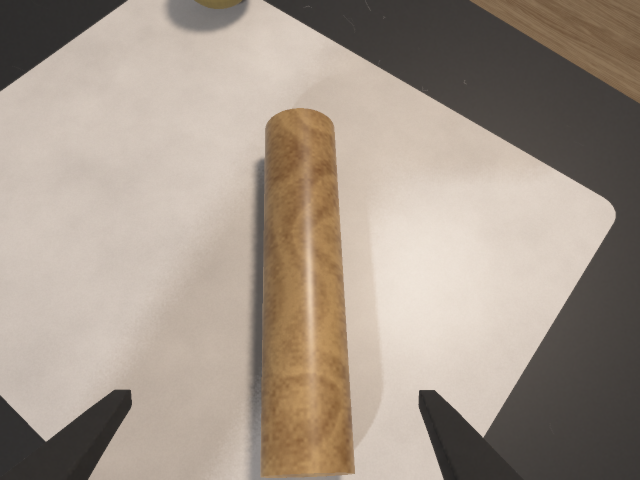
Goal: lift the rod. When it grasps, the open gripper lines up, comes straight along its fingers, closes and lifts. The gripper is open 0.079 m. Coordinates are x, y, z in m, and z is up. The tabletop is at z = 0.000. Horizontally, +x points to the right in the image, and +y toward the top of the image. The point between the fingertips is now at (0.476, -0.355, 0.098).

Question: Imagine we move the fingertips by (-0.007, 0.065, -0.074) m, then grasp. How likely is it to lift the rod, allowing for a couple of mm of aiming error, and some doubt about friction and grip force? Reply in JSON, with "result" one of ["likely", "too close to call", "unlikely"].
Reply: {"result": "too close to call"}

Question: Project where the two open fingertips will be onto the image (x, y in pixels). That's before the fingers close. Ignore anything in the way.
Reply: (189, 278) and (362, 279)

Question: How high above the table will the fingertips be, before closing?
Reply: 0.025 m

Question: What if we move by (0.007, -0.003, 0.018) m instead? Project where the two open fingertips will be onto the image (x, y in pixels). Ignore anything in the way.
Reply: (136, 395) and (463, 396)

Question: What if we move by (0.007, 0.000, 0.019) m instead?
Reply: (134, 383) and (460, 384)

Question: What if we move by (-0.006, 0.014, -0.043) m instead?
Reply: (159, 378) and (377, 378)

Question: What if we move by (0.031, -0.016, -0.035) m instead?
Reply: (255, 467) and (499, 467)

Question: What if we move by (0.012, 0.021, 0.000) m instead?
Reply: (183, 323) and (451, 324)

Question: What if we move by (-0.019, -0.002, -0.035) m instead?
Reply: (107, 422) and (344, 422)
